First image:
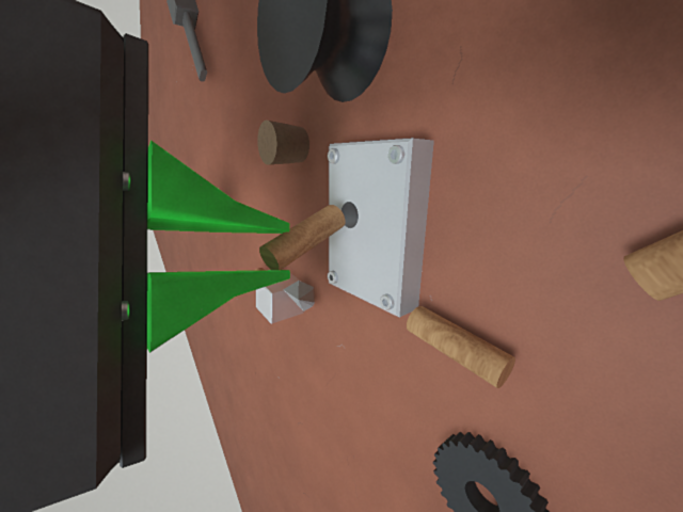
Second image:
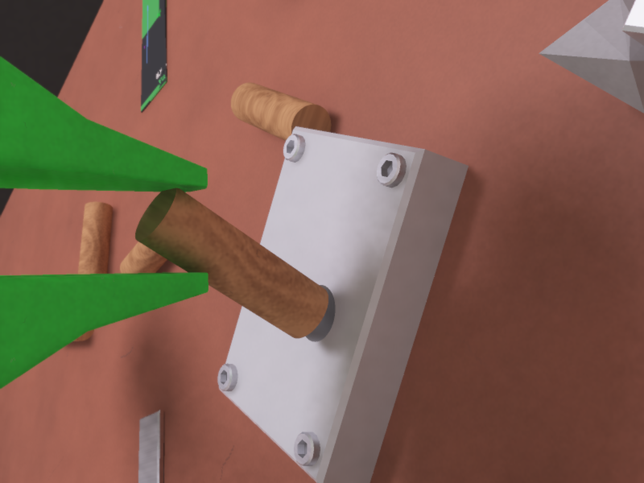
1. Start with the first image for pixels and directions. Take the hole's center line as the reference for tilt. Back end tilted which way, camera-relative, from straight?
Toward the camera.

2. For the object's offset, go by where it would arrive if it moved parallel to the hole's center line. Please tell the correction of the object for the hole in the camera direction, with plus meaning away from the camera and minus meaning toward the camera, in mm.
-3.8 mm

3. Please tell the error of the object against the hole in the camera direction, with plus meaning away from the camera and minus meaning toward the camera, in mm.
+3.8 mm

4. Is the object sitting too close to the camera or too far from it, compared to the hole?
Too far

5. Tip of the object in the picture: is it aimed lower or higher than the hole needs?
higher
